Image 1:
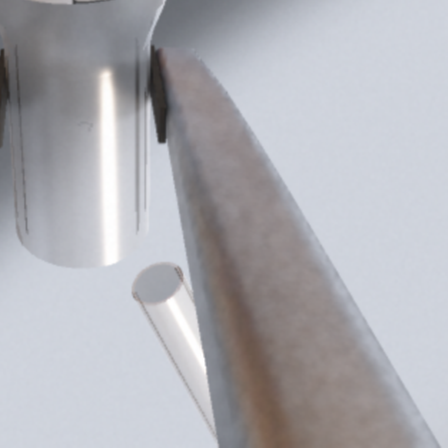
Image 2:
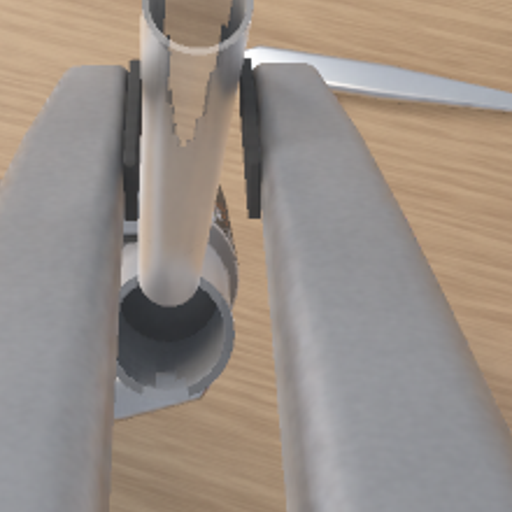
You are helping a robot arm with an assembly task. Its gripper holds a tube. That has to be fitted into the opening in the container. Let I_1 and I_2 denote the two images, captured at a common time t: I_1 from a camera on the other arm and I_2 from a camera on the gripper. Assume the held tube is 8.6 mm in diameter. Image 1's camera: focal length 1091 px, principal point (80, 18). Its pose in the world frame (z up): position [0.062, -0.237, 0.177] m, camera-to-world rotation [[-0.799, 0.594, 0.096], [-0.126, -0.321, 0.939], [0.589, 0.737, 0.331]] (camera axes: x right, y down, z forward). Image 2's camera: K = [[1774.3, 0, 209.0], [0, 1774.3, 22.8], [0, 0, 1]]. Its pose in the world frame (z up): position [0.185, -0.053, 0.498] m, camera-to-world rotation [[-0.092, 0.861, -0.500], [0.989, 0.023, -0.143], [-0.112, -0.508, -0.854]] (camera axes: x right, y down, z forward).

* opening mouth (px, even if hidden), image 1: (82, 223)
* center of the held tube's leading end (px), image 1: (157, 283)
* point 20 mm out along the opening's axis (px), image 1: (85, 323)
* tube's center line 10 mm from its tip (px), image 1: (179, 324)
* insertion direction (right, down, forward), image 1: [-0.02, -0.88, -0.48]
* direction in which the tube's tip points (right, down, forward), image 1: [-0.39, -0.78, -0.50]
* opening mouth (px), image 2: (167, 334)
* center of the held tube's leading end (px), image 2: (169, 275)
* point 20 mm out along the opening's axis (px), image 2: (167, 369)
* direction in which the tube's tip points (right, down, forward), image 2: [-0.04, 0.32, 0.95]
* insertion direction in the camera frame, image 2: [-0.02, -0.06, 1.00]
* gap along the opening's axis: 13 mm
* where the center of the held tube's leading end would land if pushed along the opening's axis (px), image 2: (169, 257)
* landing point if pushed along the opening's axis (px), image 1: (158, 214)
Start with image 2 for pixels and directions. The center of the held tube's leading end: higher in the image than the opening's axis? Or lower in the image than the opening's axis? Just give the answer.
higher
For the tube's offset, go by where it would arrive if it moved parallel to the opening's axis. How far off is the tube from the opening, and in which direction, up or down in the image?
11 mm up
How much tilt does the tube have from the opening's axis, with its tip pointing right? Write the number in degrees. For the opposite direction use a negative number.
-1.1
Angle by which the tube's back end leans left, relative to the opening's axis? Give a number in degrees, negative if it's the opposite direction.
-1.1
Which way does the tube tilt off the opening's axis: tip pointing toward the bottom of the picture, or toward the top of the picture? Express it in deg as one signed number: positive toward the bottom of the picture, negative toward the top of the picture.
21.8
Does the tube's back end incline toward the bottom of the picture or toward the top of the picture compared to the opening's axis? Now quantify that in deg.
up, 21.8°
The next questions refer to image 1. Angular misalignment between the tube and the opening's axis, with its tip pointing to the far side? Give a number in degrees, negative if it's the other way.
-4.5
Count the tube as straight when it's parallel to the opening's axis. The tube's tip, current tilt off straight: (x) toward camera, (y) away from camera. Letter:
x
